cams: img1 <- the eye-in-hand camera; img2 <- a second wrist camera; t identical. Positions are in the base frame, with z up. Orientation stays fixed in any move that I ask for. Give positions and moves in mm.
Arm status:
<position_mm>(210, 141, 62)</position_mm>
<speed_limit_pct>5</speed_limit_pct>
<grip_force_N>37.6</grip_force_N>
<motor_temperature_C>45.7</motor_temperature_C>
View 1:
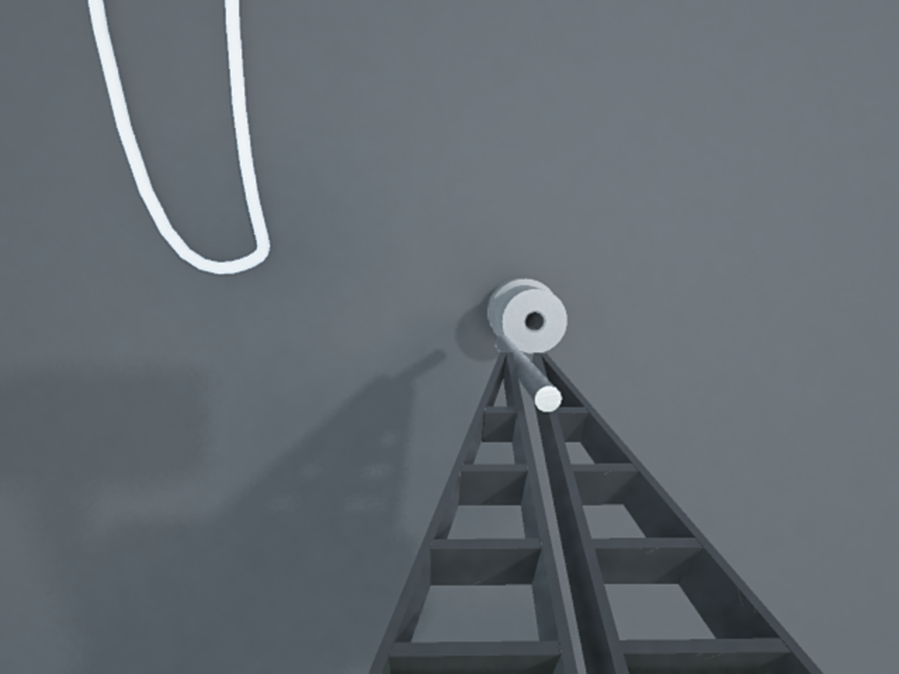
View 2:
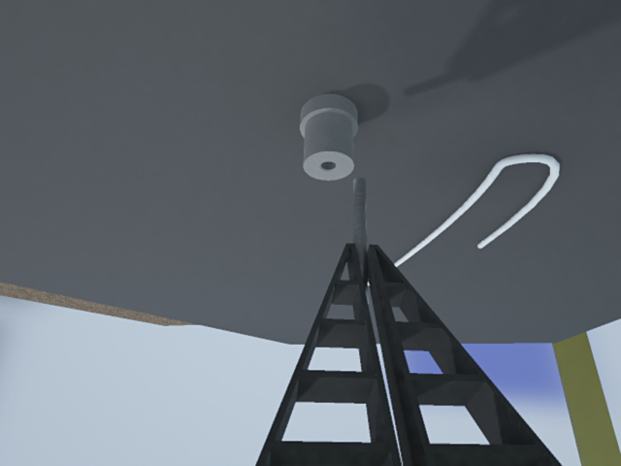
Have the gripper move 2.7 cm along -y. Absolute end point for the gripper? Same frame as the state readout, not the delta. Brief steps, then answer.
Now at (210, 141, 62)
Move by (0, -27, 0)
x: 210 + 0 = 210
y: 141 - 27 = 114
z: 62 + 0 = 62
Answer: (210, 114, 62)
